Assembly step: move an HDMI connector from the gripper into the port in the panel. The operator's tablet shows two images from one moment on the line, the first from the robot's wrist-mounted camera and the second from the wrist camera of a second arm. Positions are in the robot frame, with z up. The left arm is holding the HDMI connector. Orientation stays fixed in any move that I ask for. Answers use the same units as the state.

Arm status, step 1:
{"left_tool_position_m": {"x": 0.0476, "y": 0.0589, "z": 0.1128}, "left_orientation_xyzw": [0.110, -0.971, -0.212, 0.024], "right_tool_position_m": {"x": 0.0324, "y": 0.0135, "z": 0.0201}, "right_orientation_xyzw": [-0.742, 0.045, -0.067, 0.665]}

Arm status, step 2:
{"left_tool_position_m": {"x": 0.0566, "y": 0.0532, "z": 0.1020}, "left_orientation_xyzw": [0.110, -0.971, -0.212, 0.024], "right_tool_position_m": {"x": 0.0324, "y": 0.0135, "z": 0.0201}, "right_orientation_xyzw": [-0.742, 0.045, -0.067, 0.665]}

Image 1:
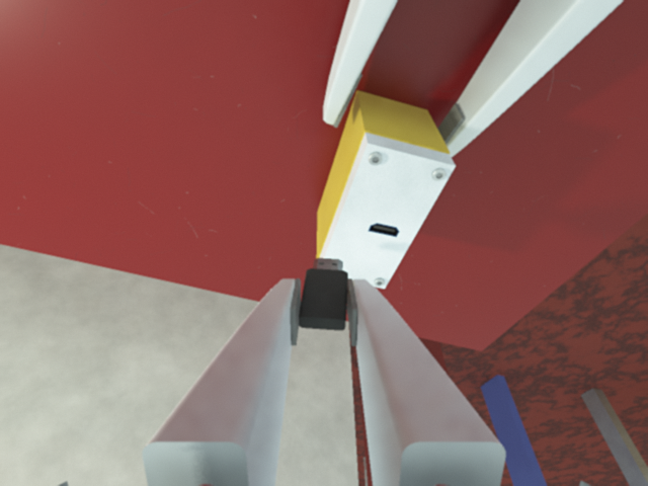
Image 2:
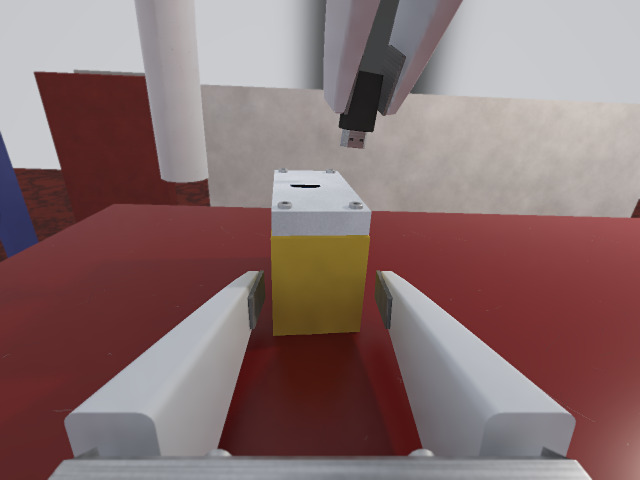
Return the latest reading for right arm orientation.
[-0.742, 0.045, -0.067, 0.665]
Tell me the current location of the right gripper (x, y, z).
{"x": 0.0324, "y": 0.0135, "z": 0.0201}
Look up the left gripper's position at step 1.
{"x": 0.0476, "y": 0.0589, "z": 0.1128}
